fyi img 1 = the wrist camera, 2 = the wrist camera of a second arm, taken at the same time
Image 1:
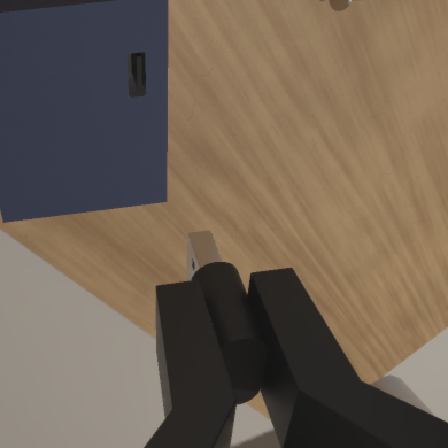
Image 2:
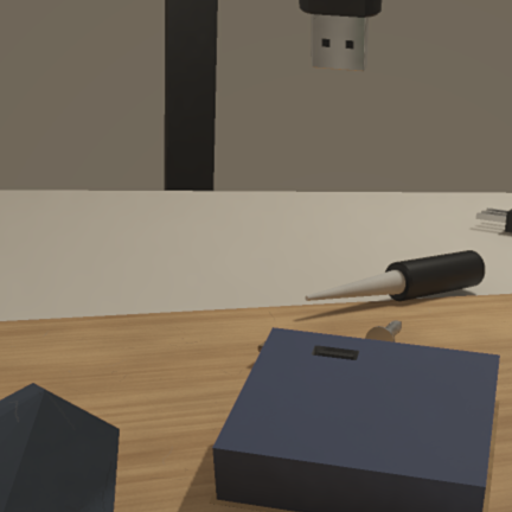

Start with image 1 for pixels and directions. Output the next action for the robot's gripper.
It's lined up and straight, so push it straight in.
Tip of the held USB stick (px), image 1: (197, 254)
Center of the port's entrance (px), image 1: (136, 75)
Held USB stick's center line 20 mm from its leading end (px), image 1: (222, 328)
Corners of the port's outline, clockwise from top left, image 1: (126, 53), (145, 51), (146, 95), (128, 97)
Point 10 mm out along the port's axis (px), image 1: (142, 92)
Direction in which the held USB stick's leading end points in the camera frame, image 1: [-0.14, -0.74, 0.65]
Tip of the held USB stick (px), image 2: (339, 66)
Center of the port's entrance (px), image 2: (335, 352)
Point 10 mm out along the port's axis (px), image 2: (335, 321)
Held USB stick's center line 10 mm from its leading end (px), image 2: (340, 20)
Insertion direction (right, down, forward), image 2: [-0.02, 0.83, 0.55]
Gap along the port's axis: 7.7 cm
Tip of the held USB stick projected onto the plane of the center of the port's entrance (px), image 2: (335, 352)
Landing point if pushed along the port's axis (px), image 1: (136, 75)
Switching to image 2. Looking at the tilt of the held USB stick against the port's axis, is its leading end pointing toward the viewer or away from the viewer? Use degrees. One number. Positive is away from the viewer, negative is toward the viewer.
0
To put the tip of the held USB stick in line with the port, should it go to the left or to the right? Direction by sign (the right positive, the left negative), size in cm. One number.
0.0
